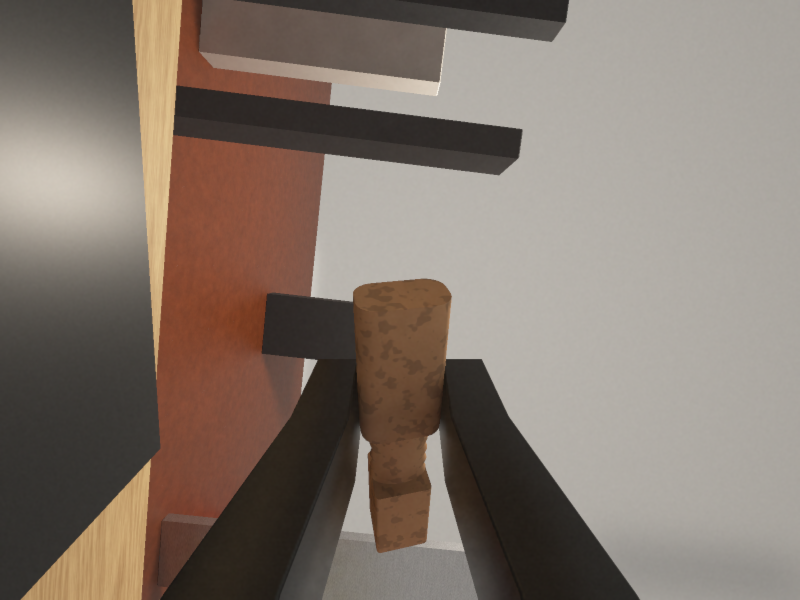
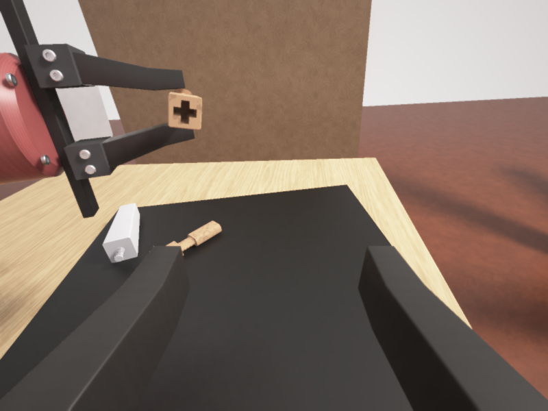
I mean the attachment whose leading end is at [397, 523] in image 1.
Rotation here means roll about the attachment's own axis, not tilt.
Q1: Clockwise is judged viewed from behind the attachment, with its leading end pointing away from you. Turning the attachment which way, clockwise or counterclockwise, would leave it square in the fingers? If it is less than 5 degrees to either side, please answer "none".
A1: Clockwise
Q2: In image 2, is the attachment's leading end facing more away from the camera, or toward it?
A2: Toward
